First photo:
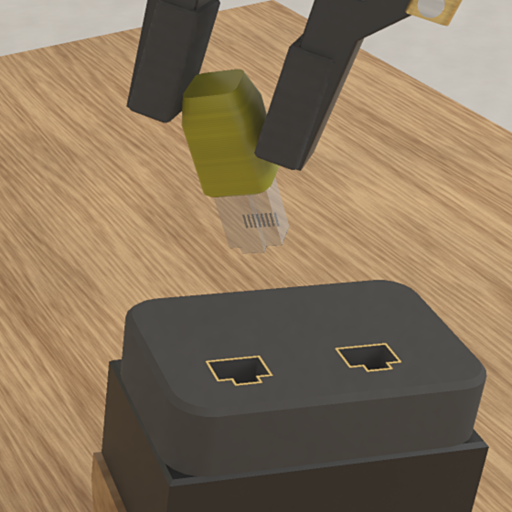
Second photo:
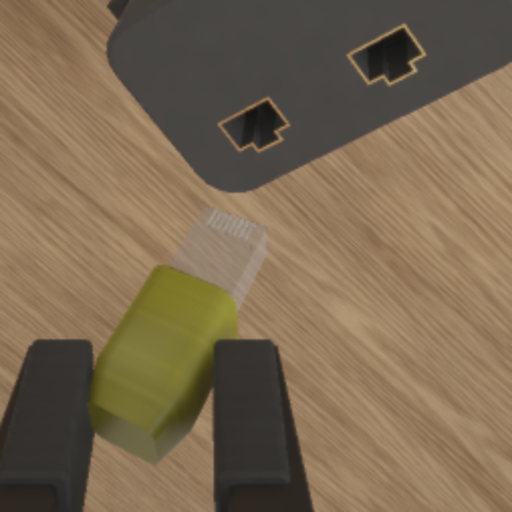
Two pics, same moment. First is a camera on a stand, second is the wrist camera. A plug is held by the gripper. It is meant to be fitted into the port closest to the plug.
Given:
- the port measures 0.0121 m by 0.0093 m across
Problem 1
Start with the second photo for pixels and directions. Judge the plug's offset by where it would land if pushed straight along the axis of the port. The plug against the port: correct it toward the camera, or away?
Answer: away

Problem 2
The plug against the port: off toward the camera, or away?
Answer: toward the camera

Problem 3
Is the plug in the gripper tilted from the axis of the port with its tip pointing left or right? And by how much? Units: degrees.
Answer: Right, 17°

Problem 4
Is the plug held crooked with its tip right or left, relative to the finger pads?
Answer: Right

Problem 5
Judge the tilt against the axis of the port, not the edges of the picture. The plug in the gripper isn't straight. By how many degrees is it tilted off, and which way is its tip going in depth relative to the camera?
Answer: 14°, tip toward the camera

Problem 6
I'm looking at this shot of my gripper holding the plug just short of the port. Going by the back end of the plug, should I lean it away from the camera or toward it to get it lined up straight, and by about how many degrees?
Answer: Toward the camera, 14°

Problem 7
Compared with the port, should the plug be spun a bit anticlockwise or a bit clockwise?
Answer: anticlockwise

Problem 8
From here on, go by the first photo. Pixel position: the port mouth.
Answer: x=238, y=368

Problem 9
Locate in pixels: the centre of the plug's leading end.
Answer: x=259, y=238

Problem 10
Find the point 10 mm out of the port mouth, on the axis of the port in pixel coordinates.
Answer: x=244, y=330

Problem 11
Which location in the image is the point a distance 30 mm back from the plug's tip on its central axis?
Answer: x=223, y=117

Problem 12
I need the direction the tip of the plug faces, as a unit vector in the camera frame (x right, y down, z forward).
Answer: [0.31, 0.79, 0.53]

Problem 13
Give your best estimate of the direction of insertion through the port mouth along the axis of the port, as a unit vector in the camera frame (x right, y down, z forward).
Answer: [-0.06, 0.87, 0.49]

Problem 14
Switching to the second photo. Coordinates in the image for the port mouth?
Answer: x=253, y=124

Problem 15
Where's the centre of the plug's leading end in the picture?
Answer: x=237, y=227

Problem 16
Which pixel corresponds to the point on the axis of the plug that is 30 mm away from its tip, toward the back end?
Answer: x=149, y=383

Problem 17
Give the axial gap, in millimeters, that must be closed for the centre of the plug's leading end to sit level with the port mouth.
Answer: 32.7 mm

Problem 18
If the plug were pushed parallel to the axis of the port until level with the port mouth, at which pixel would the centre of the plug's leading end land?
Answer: x=255, y=120

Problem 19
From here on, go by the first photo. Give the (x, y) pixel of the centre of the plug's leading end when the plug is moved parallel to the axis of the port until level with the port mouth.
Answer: x=241, y=366

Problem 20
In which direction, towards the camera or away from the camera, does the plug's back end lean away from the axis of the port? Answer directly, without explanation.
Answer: Towards

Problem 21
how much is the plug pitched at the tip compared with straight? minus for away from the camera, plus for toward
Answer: -8°

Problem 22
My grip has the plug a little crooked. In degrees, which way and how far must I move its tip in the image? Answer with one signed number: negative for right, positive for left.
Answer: 20°
